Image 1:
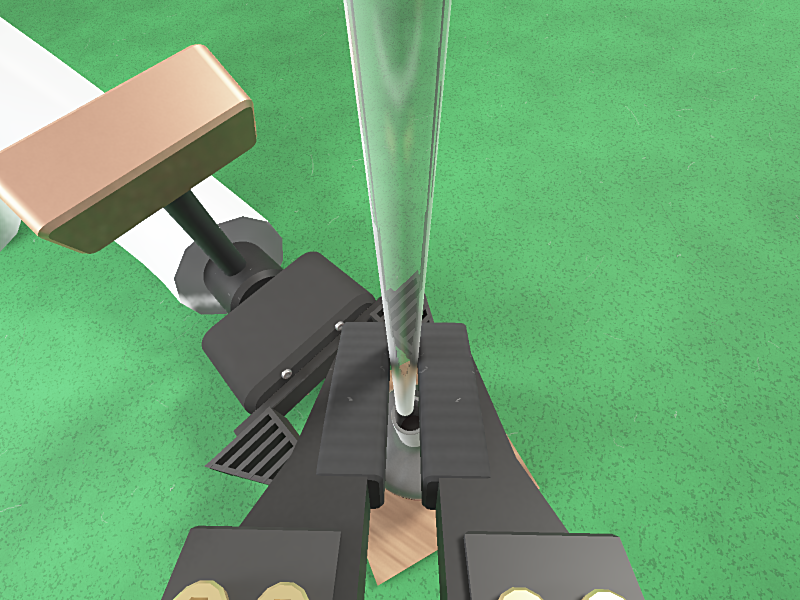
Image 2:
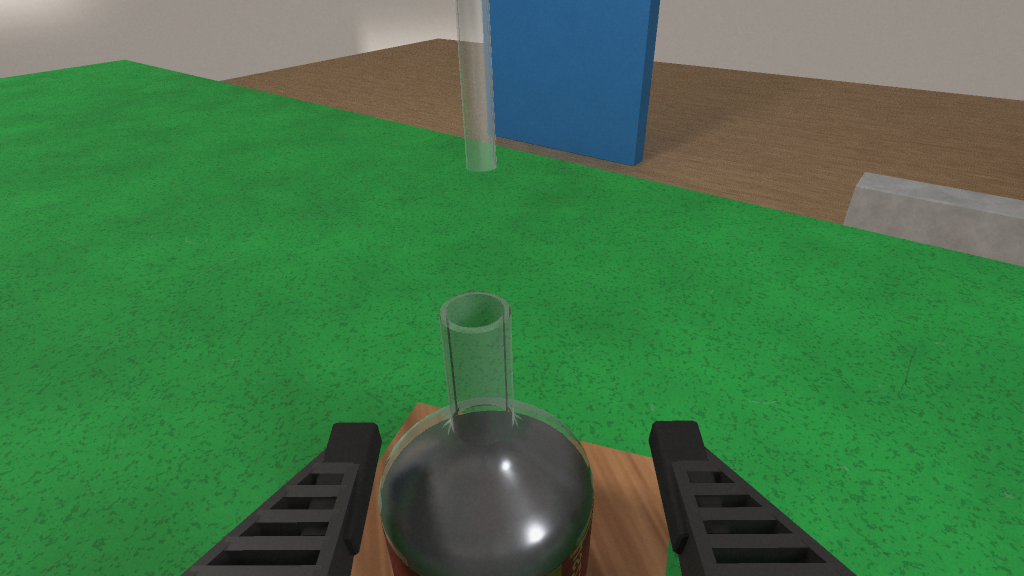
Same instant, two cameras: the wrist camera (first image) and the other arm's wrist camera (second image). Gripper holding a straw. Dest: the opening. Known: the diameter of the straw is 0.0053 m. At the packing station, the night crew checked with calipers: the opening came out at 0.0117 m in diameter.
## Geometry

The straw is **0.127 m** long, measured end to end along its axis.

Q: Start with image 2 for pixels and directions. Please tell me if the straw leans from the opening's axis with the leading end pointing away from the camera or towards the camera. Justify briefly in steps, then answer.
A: If it were straight, the straw would be seen about 70° from end-on
It's seen about 74° from end-on
Its top leans 74 - 70 = 4° away from the camera, so its leading end points towards the camera
Answer: towards

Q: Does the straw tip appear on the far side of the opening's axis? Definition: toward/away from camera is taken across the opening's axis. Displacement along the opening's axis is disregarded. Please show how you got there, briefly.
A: Image 2: leading end at [481, 167], opening at [474, 310]
Image 1: leading end at [404, 406], opening at [410, 414]
Let g be the gap along the axis, d the offset away from image 2's camera, and s the offset to the right in image 2
s ≈ 2.9 mm
In image 2 it looks 24.9 mm out along the axis: 0.82 g + 0.57 d - 0.01 s = 24.9
In image 1 it looks 2.6 mm out along the axis: 0.21 g - 0.79 d - 0.57 s = 2.6
Solving: g = 28.8 mm, d = 2.3 mm
Answer: yes

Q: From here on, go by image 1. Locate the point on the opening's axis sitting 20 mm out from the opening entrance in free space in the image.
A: [406, 401]

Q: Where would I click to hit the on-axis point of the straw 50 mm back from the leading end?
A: [403, 356]

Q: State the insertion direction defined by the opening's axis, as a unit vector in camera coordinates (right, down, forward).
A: [0.08, 0.49, 0.87]

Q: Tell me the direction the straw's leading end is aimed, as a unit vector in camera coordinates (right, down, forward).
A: [0.02, 0.45, 0.89]

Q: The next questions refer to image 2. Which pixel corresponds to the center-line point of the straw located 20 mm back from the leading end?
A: [474, 42]

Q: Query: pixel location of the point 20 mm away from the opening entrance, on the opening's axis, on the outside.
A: [468, 218]

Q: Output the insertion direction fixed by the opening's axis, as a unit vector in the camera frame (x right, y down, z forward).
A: [0.02, 0.84, 0.54]

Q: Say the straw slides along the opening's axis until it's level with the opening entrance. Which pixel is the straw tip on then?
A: [488, 302]

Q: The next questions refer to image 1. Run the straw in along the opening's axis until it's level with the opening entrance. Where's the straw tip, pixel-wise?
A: [410, 425]
